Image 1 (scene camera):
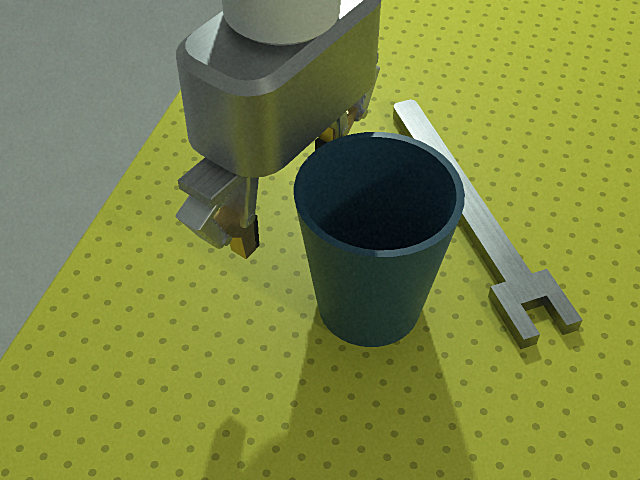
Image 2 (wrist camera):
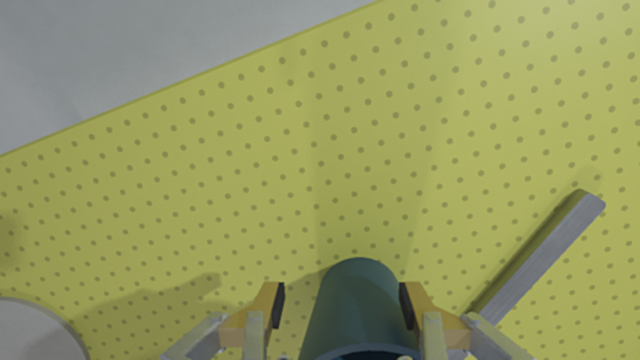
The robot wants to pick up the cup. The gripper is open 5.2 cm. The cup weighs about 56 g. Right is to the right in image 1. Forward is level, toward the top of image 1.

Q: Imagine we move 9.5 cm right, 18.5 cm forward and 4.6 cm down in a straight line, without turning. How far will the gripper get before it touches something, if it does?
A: All the way
